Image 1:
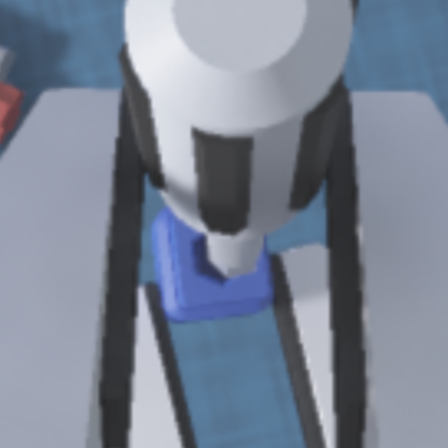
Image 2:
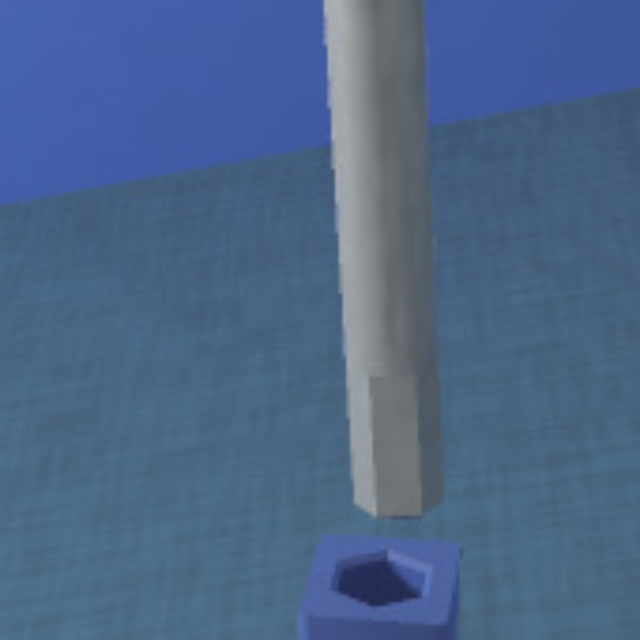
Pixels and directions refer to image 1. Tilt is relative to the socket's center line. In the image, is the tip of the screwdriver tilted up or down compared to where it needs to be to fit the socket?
down
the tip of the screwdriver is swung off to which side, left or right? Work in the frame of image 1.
right
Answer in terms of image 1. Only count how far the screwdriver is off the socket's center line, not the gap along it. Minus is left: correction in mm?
-1.2 mm
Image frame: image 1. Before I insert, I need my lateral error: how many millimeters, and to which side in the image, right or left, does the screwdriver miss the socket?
1.2 mm, right
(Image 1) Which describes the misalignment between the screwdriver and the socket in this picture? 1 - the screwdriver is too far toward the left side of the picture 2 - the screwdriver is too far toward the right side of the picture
2
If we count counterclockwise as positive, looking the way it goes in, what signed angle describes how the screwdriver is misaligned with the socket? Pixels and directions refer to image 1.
-23°
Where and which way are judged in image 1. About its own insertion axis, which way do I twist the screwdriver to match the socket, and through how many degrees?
Counterclockwise, through 23 degrees.
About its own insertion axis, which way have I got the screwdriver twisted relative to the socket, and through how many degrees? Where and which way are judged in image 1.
Clockwise, through 23 degrees.
